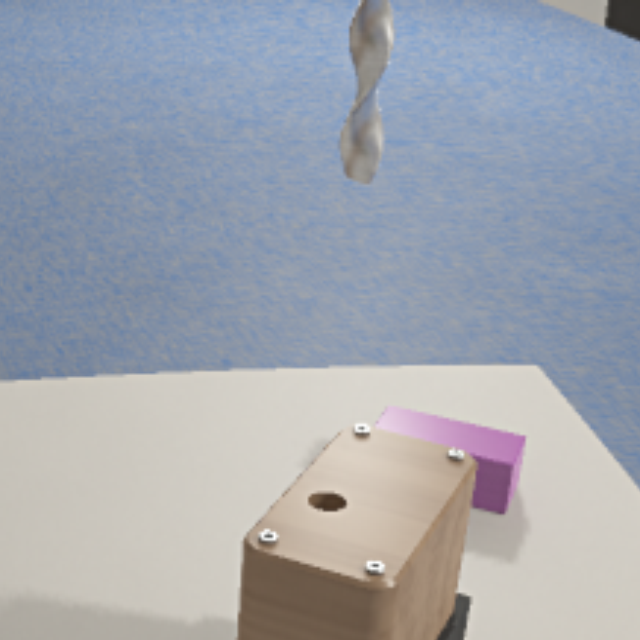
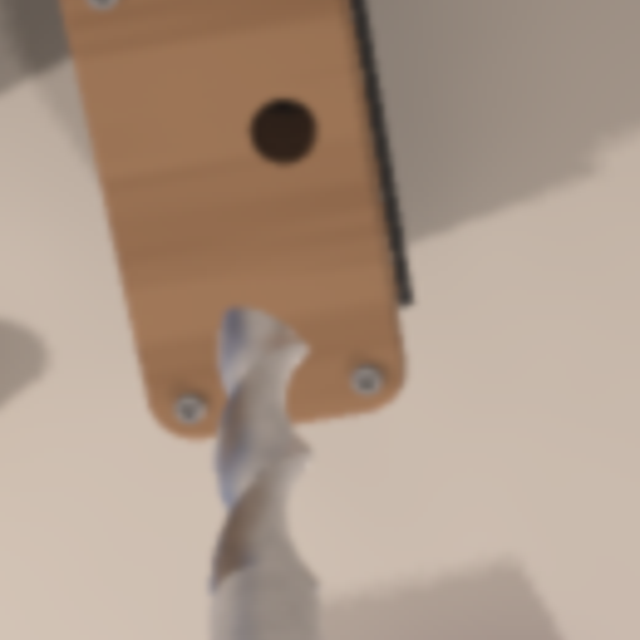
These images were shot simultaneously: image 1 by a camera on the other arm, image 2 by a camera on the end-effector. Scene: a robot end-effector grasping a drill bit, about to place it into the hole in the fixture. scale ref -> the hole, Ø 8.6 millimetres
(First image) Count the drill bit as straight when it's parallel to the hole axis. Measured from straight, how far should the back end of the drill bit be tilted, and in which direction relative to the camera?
2°, toward the camera

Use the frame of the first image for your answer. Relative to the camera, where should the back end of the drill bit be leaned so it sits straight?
Toward the camera

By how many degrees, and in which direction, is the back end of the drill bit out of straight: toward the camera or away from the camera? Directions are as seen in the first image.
2°, away from the camera

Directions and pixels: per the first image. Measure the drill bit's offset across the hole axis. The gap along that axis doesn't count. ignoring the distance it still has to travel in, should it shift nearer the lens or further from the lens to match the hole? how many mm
further from the lens, 4.3 mm
